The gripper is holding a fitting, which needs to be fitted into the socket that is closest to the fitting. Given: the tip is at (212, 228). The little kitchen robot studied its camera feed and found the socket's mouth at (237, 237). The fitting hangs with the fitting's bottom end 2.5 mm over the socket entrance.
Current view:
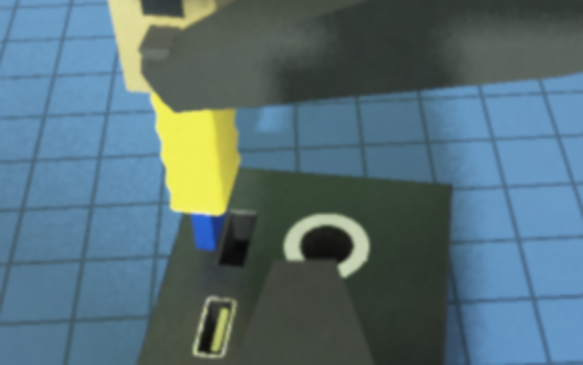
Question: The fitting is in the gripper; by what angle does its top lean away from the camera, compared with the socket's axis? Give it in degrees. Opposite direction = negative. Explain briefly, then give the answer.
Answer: If it were straight, the fitting would be seen about 41° from end-on
It's seen about 45° from end-on
Its top leans 45 - 41 = 4° farther from the camera, so its tip points closer to the camera
Final answer: 4
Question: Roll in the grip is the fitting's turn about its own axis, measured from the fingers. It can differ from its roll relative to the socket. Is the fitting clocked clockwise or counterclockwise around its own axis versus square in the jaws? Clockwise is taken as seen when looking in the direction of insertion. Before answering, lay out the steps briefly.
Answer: Across its tip, its midline runs from (204, 227) to (221, 229)
Square in the fingers, that would run from (204, 229) to (221, 227)
So it's rolled about 15° clockwise
Final answer: Clockwise
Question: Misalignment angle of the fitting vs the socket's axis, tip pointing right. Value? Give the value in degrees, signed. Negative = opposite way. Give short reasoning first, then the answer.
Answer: Tip at (212, 228)
50 mm back along its center line: (183, 14)
If it were straight, that would be at (177, 24)
The difference has a component of 7.8 px right
At about 6.24 px/mm, that's 7.8 / 6.24 = 1.2 mm
Its top leans asin(1.2 / 50) = 1° that way, so its tip points left
Final answer: -1
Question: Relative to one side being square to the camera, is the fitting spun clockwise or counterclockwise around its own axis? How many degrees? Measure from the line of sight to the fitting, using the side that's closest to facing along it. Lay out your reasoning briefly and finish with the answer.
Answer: Across its tip, its midline runs from (204, 227) to (221, 229)
Square to the camera, that would run from (204, 229) to (221, 227)
So it's rolled about 18° clockwise
Final answer: Clockwise, 18°
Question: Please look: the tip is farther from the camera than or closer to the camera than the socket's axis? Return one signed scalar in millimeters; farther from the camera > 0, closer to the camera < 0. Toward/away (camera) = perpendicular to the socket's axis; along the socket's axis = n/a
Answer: 1.4
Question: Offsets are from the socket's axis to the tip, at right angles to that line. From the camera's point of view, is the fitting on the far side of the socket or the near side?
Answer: The far side
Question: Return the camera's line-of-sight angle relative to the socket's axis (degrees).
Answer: 40°
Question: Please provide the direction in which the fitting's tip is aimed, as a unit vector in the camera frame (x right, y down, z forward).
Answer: [0.01, 0.68, 0.73]
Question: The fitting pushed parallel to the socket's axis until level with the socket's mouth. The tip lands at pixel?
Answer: (214, 236)
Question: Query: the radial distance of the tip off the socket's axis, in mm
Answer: 4.8 mm
